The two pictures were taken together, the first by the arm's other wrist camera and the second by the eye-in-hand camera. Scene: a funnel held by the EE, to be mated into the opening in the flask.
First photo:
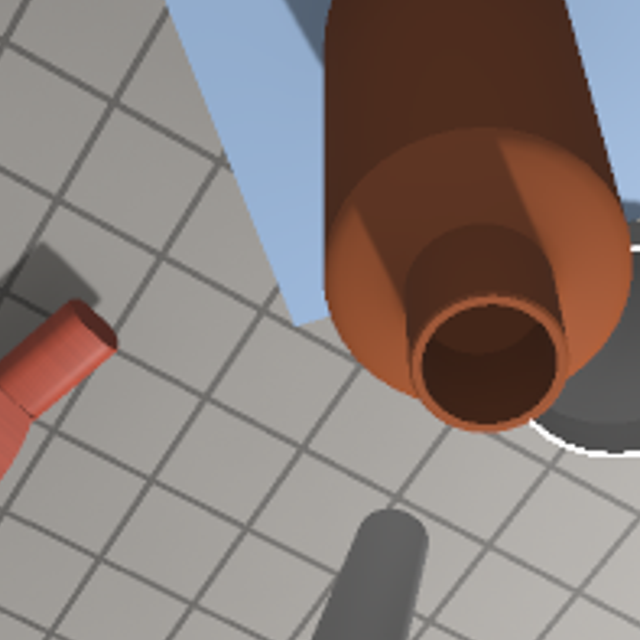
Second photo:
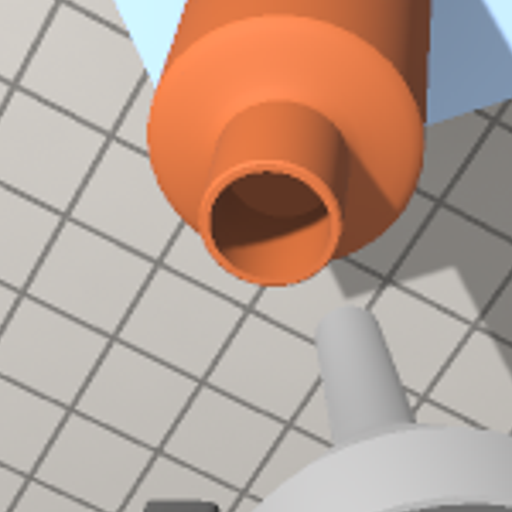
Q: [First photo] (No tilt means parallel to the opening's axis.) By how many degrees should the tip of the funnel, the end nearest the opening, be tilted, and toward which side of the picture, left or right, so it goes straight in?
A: 11° to the left

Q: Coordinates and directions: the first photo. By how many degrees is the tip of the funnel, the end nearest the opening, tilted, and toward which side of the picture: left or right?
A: 11° to the right

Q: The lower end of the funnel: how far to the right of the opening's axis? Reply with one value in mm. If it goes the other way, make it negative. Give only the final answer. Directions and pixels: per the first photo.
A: -11.8

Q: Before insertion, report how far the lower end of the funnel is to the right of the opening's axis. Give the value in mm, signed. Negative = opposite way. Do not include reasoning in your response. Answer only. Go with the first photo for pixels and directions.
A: -11.8

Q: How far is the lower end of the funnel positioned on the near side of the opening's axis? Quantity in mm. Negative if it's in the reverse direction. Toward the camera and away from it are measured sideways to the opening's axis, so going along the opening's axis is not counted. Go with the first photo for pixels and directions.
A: -1.8

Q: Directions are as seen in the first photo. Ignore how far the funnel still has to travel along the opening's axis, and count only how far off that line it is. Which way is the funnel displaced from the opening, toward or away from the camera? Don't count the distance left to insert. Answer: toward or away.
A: away

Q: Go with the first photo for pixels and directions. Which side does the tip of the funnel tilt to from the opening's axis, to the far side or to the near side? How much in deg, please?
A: 2° to the far side

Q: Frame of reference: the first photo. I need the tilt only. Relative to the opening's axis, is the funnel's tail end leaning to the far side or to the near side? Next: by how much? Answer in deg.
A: 2° to the near side
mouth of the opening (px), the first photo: (489, 365)
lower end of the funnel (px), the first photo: (393, 539)
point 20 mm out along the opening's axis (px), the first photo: (501, 457)
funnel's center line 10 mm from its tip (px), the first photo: (375, 594)
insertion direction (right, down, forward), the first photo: [0.03, -0.54, 0.84]
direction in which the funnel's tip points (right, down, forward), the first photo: [0.23, -0.53, 0.82]
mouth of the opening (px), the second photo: (270, 226)
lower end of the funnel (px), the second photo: (347, 334)
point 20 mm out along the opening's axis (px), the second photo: (255, 306)
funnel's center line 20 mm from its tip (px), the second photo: (375, 435)
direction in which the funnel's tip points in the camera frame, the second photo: [-0.17, -0.50, 0.85]
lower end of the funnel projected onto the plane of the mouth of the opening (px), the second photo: (361, 204)
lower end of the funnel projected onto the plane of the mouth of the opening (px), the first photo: (386, 388)

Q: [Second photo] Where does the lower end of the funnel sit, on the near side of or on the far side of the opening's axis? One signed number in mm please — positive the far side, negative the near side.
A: -4.9
